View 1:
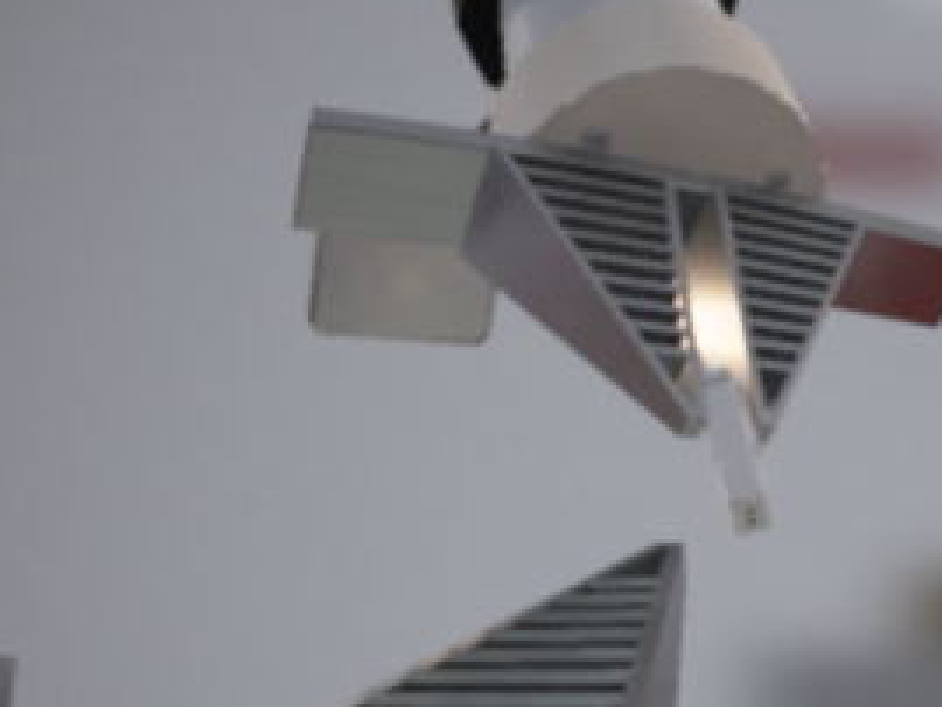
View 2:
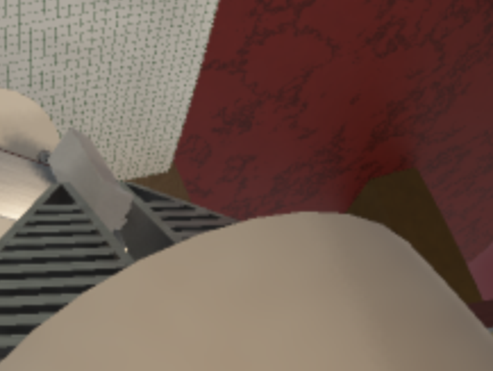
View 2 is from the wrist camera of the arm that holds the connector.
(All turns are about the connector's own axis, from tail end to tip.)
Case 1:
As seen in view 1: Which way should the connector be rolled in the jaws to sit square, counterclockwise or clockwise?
clockwise

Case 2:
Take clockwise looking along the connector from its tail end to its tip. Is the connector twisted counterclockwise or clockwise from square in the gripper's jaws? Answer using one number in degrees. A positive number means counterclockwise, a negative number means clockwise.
-29

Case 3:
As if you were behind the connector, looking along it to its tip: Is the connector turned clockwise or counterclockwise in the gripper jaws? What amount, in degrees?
29 deg clockwise

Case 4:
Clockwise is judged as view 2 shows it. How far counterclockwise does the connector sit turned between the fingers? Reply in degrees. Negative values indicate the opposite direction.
-29
